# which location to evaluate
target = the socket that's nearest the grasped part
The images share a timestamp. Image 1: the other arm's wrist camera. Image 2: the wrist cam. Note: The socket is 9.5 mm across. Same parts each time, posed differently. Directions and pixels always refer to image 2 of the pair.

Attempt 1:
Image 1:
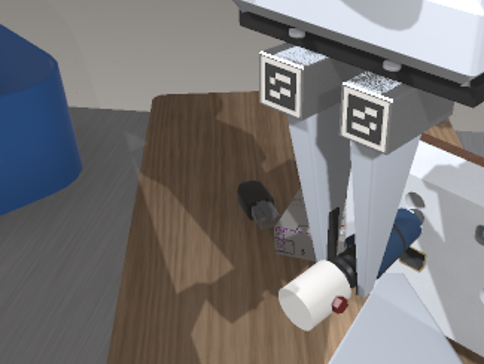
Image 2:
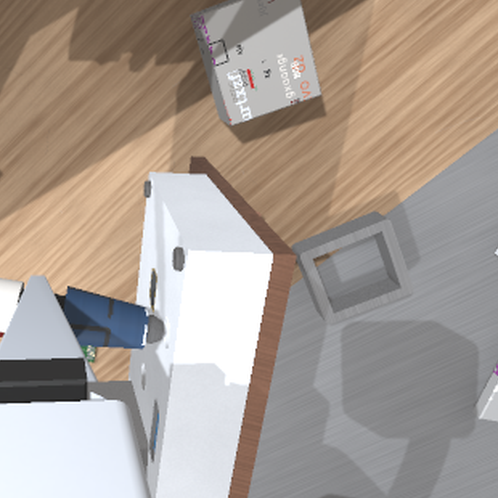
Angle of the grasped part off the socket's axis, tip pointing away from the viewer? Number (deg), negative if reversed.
-2

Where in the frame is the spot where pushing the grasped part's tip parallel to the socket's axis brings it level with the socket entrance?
(163, 331)

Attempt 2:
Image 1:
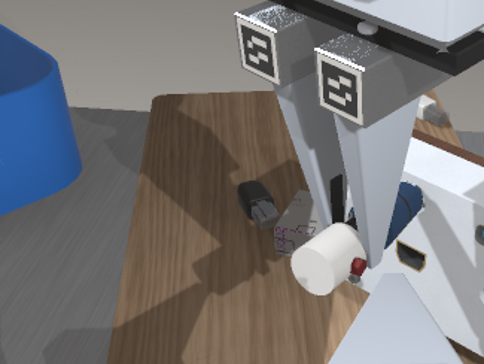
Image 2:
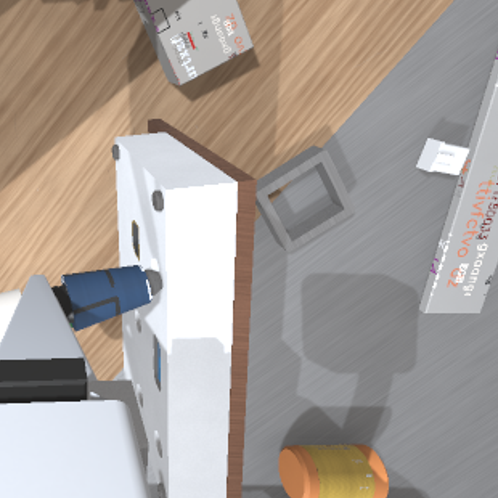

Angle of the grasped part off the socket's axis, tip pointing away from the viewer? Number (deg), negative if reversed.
2

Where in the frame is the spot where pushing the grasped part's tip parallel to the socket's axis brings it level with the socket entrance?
(160, 279)

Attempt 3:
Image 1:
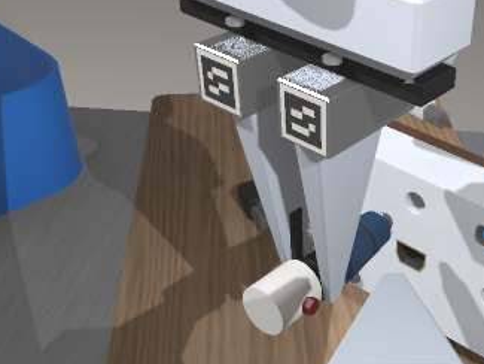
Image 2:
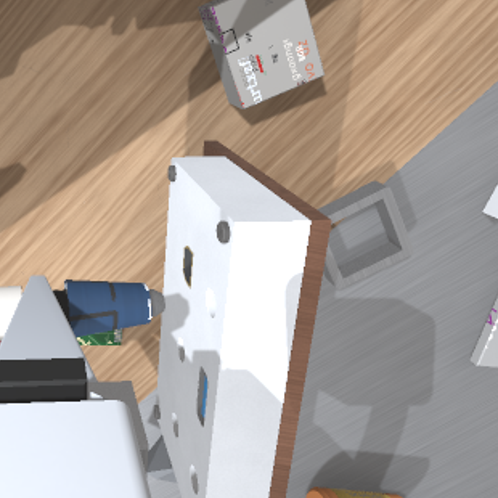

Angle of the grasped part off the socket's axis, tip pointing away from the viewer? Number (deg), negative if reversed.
1

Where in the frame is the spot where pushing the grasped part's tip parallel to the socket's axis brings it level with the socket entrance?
(212, 300)

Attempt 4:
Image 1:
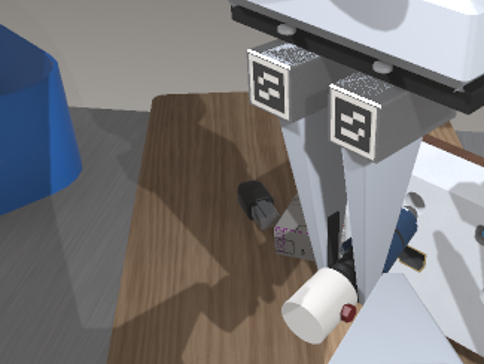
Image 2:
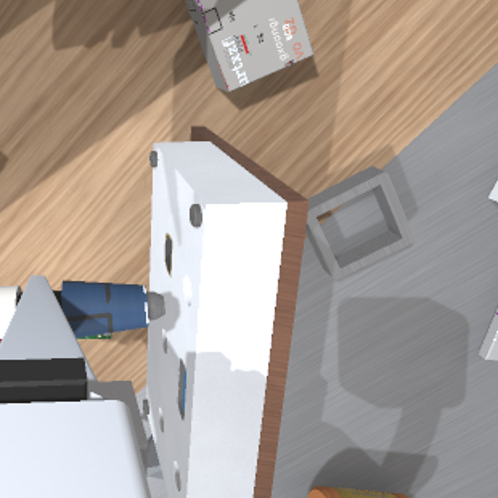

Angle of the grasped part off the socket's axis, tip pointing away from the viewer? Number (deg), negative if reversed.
-6

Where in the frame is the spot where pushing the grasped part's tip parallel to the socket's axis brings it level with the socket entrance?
(188, 304)

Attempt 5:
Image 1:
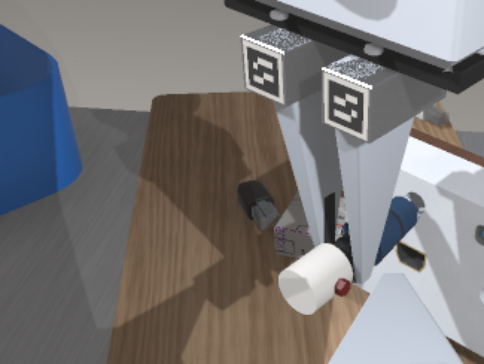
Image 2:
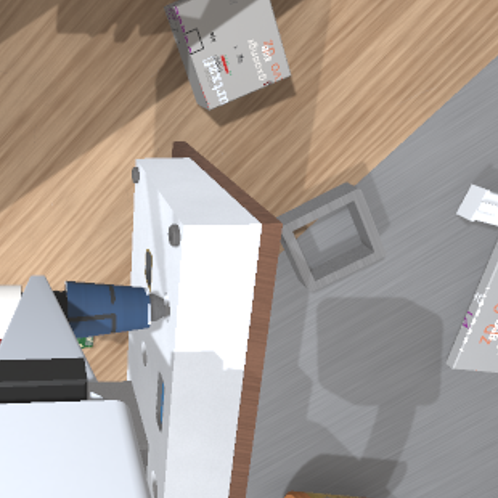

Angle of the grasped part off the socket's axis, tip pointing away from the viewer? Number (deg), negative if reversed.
0

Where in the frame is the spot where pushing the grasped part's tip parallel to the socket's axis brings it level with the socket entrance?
(166, 307)

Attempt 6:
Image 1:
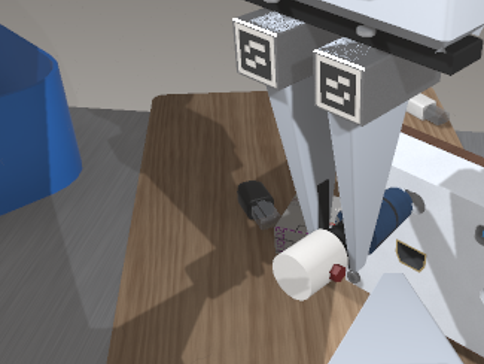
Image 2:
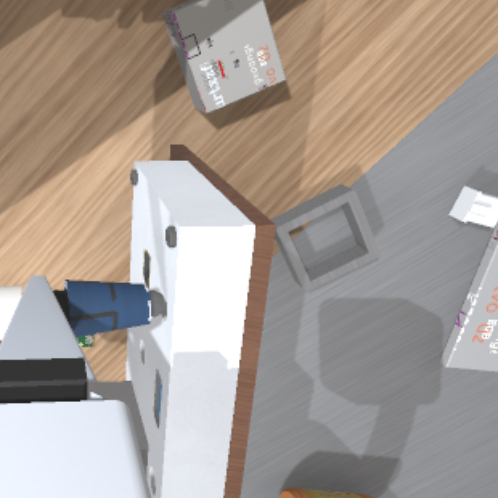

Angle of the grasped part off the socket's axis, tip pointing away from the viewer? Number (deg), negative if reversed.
2

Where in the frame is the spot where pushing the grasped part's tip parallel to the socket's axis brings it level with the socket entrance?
(165, 302)
